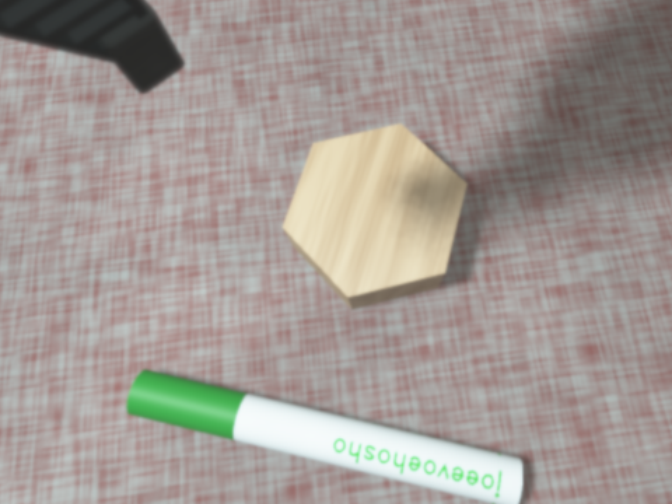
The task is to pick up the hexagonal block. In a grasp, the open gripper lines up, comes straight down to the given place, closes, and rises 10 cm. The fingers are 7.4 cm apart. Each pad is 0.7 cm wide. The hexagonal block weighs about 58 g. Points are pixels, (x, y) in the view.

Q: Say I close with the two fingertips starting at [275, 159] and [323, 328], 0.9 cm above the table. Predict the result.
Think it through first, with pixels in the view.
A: Way in: clear.
The fingers overlap it by 1.9 cm from their tips.
They only catch its edge, so the first finger pushes it aside.
Answer: A finger catches its edge, and pushes it aside.
